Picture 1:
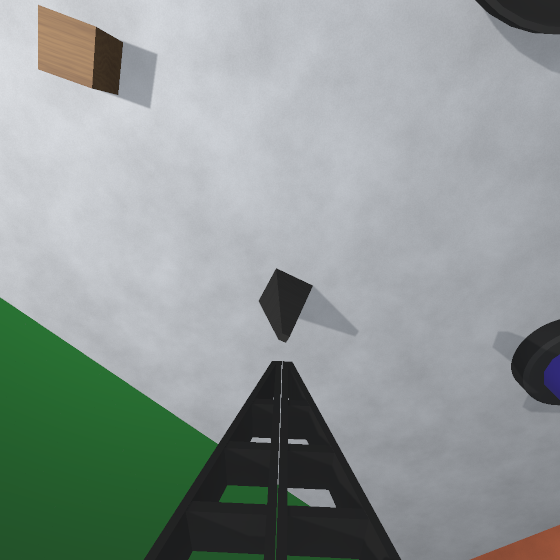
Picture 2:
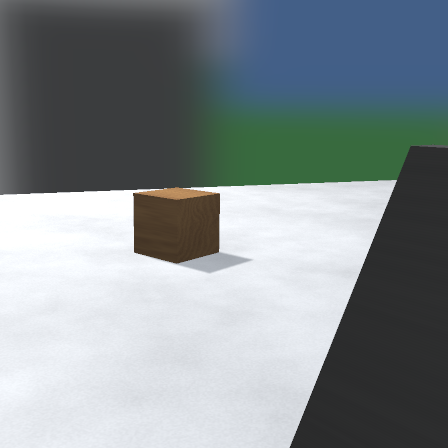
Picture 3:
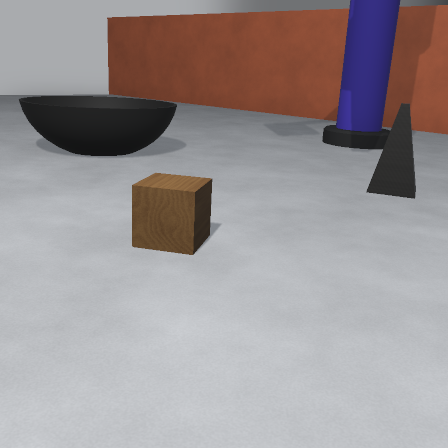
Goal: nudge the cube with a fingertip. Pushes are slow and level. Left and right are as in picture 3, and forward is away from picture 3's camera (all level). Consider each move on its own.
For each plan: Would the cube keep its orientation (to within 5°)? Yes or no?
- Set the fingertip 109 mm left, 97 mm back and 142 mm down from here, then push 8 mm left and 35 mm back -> No
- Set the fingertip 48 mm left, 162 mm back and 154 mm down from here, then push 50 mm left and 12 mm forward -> No
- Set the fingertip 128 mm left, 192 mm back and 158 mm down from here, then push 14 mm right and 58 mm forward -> No
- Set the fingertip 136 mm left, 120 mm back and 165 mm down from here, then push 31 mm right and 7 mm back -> No
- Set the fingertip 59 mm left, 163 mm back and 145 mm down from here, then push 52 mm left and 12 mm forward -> No
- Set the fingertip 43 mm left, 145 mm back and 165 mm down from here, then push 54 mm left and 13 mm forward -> No
